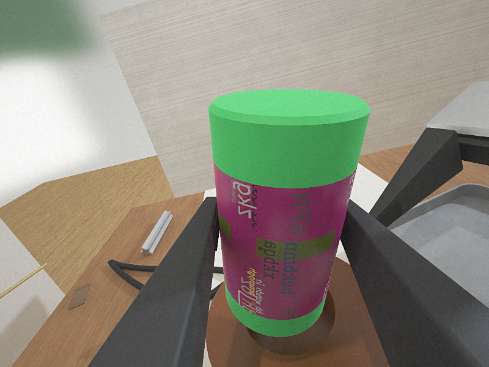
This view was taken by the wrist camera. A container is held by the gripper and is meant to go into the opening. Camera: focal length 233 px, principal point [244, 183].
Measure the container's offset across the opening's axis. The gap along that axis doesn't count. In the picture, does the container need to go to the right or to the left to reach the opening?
It needs to go to the right.
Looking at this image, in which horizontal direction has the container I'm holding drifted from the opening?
To the left.
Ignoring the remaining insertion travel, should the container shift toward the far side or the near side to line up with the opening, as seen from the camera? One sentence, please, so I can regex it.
It should shift toward the far side.
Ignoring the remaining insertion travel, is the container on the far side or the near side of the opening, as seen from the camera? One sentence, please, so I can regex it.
It is on the near side.
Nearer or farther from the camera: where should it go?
farther
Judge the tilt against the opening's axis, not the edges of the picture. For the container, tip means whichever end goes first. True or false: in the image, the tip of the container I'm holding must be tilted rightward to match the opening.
True
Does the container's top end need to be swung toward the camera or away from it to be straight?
The top end needs to be swung away from the camera.
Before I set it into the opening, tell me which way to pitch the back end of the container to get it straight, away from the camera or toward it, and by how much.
Away from the camera by 4°
